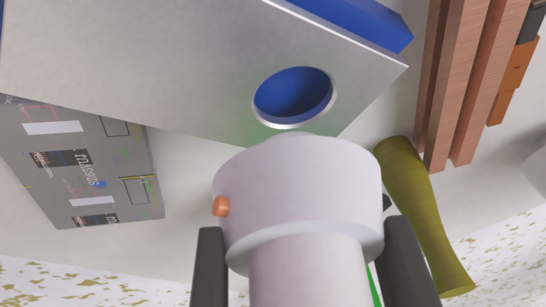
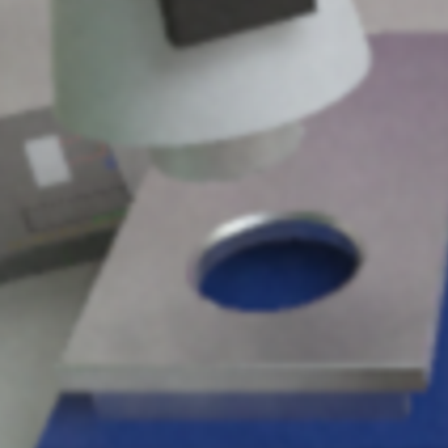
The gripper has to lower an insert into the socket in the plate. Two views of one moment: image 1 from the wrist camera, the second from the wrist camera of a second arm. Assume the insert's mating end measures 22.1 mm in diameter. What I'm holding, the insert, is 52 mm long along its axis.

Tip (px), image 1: (292, 154)
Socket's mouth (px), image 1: (294, 100)
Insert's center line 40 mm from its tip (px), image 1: (309, 296)
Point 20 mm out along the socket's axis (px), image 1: (309, 151)
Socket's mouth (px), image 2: (276, 259)
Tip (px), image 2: (227, 150)
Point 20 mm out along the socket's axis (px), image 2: (257, 144)
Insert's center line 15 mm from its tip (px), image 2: (208, 54)
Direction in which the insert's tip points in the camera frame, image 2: [0.10, 0.87, 0.48]
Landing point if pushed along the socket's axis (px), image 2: (245, 252)
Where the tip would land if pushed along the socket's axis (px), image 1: (280, 109)
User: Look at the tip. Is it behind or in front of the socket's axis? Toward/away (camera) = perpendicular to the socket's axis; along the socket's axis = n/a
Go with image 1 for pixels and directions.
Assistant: Behind
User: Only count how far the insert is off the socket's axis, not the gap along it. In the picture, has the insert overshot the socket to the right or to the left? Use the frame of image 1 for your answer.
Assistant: It has overshot to the left.
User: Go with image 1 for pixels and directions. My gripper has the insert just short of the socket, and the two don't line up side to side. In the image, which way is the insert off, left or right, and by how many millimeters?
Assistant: Left, 5 mm
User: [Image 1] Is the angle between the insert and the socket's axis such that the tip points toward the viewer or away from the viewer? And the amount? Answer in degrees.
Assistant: Away, 2°
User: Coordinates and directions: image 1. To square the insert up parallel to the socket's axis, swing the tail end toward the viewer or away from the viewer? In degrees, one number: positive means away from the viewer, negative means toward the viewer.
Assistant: 2
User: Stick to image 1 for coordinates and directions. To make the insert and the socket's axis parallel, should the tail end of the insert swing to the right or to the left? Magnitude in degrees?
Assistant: Right, 6°
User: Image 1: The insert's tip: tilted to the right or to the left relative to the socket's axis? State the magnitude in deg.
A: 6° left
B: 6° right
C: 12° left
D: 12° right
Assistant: B
